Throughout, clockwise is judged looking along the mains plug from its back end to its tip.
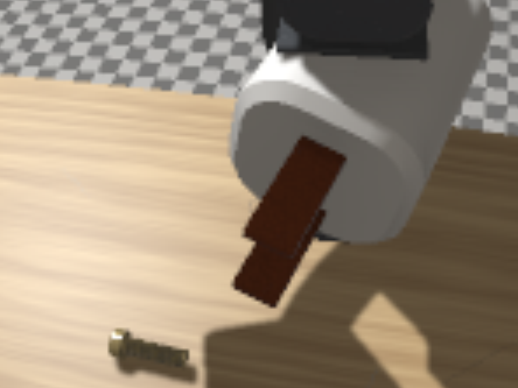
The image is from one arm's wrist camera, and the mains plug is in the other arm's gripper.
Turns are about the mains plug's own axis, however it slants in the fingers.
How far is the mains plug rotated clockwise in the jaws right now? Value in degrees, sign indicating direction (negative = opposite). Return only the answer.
-12
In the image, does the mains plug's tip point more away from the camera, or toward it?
Toward
